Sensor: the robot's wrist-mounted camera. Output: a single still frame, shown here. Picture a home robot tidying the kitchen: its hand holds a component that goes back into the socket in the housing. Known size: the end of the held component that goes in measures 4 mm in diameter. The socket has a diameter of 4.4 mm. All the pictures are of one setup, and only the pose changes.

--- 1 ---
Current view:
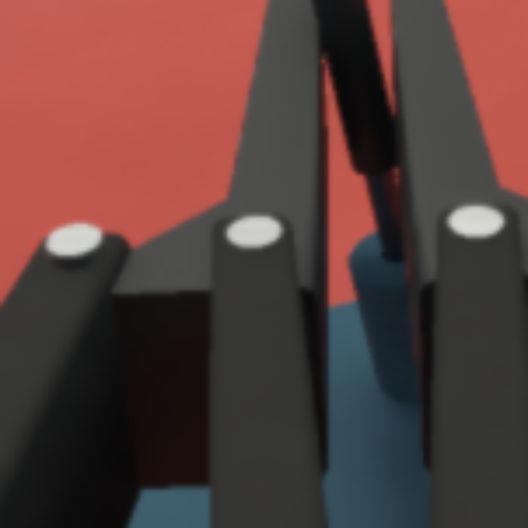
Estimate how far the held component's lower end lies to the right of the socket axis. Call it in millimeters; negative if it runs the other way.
0
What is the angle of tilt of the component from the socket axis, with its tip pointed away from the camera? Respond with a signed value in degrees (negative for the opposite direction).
0.0
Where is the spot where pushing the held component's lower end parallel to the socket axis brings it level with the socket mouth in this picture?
(397, 251)
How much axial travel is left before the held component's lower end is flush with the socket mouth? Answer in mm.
1 mm

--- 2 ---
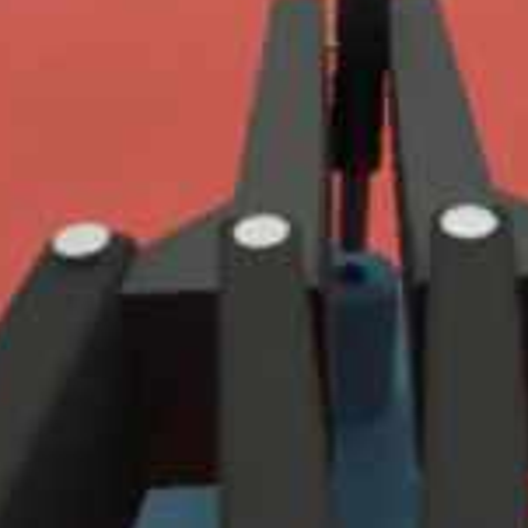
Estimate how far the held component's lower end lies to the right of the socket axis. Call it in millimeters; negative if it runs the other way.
0
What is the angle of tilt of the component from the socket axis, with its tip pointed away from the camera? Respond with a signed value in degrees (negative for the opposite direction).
-0.4
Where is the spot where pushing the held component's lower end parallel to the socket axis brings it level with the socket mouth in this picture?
(350, 273)
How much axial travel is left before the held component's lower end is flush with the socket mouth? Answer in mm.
4 mm

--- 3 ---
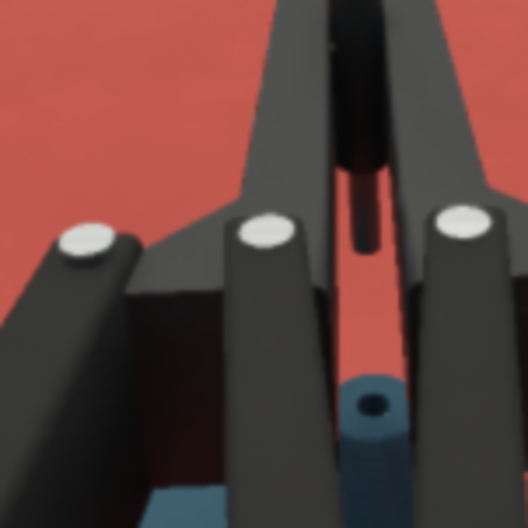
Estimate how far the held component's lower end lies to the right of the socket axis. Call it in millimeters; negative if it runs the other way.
0
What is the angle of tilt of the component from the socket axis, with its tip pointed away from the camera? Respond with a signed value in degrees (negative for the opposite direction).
-3.1
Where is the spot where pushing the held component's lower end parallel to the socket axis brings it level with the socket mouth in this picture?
(372, 387)
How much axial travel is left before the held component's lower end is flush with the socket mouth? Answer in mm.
23 mm

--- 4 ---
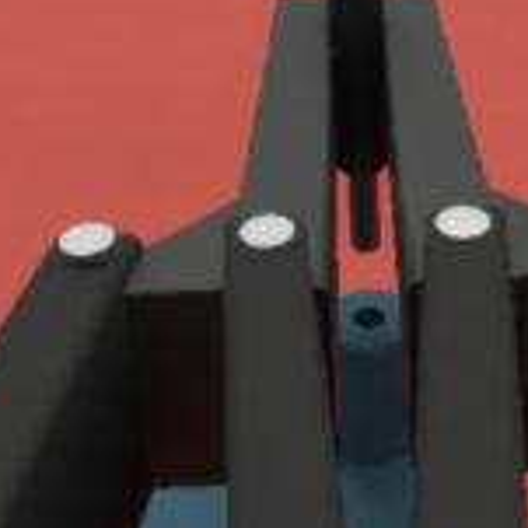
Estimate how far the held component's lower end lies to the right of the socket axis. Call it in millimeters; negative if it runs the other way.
0
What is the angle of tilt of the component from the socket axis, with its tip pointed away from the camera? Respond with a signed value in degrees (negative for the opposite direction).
0.0
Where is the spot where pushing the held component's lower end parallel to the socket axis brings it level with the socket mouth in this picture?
(369, 316)
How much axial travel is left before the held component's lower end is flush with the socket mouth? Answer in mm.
12 mm

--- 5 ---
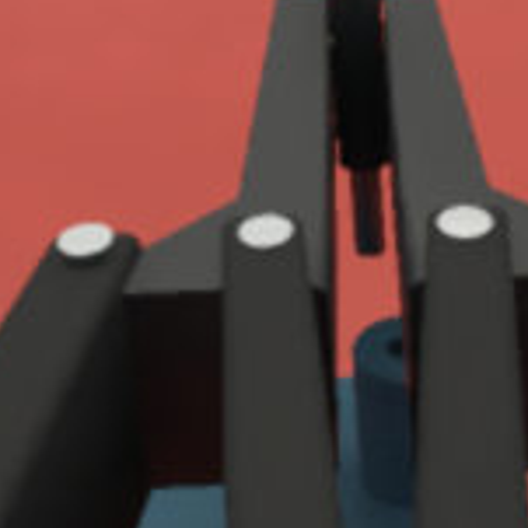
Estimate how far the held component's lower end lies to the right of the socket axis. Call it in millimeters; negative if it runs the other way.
-4
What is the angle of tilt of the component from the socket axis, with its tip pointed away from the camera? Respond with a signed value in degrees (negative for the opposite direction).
-7.3
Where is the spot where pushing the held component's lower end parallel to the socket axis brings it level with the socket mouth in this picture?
(372, 300)
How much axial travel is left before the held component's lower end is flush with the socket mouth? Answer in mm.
8 mm

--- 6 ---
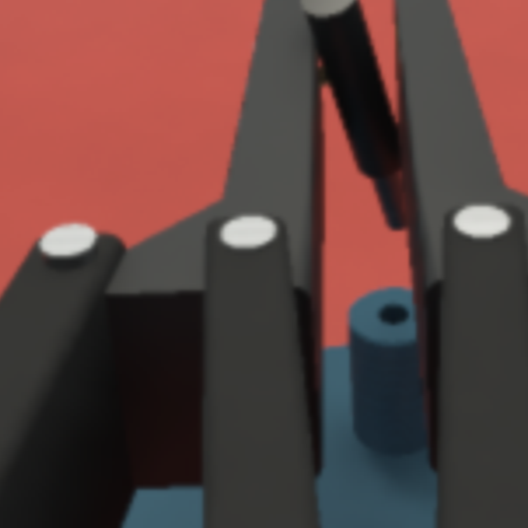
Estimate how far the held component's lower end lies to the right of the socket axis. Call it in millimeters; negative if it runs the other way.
1
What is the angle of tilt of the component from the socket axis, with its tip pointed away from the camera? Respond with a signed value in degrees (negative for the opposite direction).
17.1
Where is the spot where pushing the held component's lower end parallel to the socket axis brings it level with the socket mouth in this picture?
(402, 321)
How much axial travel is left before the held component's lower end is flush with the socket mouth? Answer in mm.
17 mm

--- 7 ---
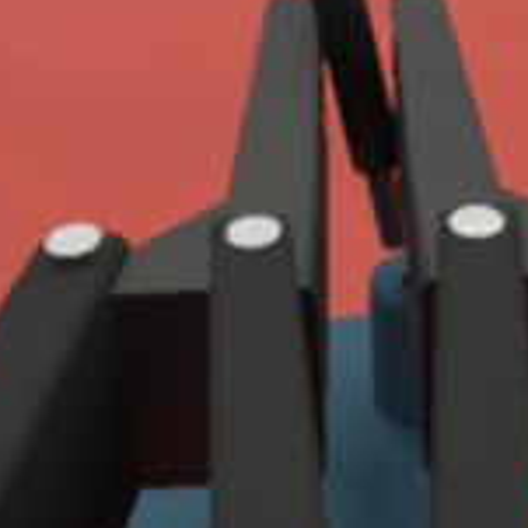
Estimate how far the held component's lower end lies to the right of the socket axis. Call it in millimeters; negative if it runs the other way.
-3
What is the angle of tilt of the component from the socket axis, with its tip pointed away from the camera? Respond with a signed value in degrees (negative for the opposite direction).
0.0
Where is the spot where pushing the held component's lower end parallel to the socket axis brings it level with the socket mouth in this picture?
(397, 278)
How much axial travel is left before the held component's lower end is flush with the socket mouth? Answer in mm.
6 mm

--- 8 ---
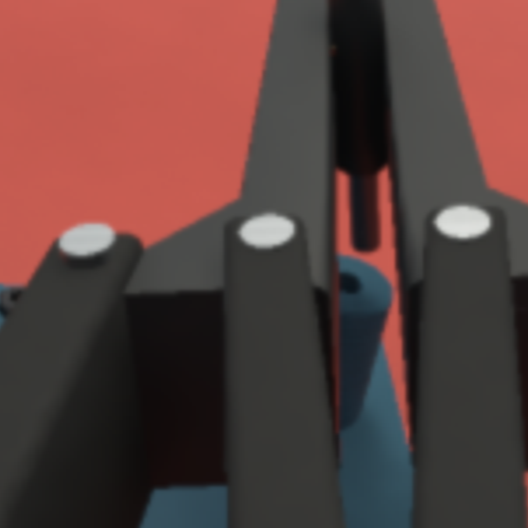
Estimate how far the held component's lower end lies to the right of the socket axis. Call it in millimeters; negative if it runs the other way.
1
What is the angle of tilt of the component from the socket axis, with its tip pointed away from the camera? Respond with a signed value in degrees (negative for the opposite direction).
3.2
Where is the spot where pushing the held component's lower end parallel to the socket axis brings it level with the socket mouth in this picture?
(355, 285)
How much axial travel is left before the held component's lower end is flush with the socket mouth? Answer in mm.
7 mm
